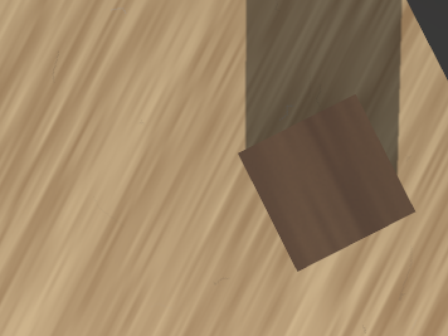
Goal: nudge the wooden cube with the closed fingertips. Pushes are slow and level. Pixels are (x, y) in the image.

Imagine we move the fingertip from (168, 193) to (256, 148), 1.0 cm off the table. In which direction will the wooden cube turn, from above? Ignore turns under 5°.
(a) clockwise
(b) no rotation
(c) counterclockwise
a
